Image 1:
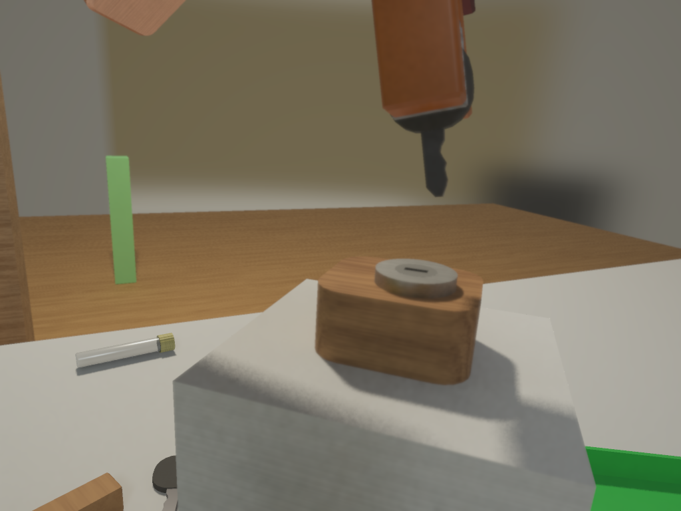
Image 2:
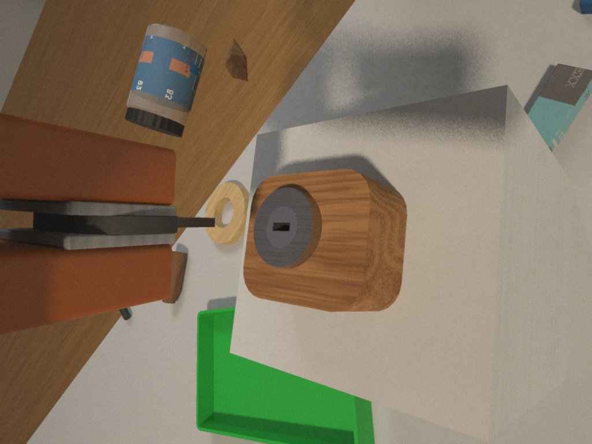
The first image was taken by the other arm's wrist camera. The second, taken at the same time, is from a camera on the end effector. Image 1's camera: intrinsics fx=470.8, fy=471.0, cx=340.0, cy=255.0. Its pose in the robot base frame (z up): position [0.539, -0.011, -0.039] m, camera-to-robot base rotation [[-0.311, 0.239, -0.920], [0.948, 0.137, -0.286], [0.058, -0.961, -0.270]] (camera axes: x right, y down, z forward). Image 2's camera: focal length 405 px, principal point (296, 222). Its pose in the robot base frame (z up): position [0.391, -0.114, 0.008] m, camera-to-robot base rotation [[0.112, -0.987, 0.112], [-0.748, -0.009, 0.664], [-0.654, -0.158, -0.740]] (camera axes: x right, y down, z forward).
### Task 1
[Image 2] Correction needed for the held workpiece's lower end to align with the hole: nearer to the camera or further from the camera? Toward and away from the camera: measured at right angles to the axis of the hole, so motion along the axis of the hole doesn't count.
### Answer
Nearer
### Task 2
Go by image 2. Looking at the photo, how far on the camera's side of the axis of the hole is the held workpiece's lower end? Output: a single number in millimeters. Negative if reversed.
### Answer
-3.9
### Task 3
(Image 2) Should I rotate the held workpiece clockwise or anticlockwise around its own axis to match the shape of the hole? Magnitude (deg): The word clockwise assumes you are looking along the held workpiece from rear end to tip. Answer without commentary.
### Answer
2° anticlockwise
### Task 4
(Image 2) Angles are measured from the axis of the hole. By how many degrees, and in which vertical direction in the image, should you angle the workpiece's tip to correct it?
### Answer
7° down
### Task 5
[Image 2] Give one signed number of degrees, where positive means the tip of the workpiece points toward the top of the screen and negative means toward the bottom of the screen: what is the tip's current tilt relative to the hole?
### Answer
7
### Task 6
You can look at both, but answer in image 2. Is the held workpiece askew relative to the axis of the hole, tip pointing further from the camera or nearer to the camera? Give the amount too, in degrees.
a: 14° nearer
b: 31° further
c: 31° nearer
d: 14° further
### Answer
d
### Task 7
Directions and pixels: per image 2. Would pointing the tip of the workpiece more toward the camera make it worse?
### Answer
No
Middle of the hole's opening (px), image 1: (416, 270)
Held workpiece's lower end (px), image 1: (439, 196)
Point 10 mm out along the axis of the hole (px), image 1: (419, 237)
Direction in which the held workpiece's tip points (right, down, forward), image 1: [0.11, 0.99, 0.06]
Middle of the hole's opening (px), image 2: (281, 226)
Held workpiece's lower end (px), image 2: (212, 221)
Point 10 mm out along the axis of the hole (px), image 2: (257, 221)
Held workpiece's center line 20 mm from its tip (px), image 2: (153, 221)
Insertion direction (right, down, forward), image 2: [0.65, 0.16, 0.74]
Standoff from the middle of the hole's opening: 22.3 mm
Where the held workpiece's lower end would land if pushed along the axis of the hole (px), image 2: (270, 233)
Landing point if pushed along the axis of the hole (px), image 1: (430, 270)
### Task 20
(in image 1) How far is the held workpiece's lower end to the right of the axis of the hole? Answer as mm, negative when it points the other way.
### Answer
4.4
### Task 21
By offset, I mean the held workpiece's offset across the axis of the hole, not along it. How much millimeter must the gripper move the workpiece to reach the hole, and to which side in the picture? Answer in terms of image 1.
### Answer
4.4 mm to the left
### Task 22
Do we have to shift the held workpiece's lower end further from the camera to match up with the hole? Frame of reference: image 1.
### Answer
No
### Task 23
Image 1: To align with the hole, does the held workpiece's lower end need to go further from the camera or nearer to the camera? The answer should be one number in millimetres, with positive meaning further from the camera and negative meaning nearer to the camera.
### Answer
-1.6
